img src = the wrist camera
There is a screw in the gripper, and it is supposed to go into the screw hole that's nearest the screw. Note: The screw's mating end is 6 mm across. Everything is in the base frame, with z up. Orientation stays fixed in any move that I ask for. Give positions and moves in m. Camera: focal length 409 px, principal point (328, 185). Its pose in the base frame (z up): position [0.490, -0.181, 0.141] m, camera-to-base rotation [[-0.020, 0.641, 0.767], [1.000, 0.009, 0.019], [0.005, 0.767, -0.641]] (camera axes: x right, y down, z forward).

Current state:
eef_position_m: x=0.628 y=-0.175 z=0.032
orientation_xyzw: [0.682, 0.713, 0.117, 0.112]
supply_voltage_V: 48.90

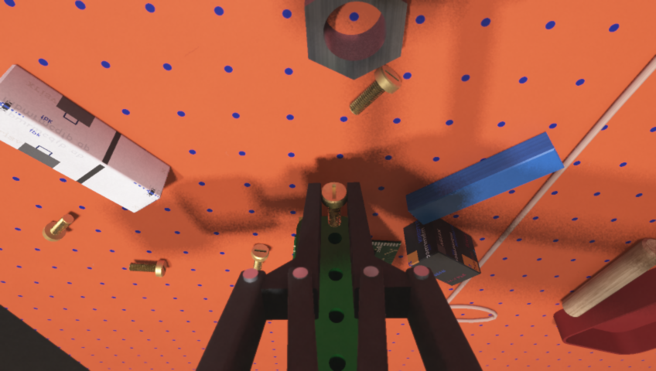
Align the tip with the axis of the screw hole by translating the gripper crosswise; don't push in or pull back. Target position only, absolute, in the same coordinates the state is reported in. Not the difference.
x=0.628 y=-0.175 z=0.032

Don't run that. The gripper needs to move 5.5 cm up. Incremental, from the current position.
x=0.000 y=0.000 z=0.055
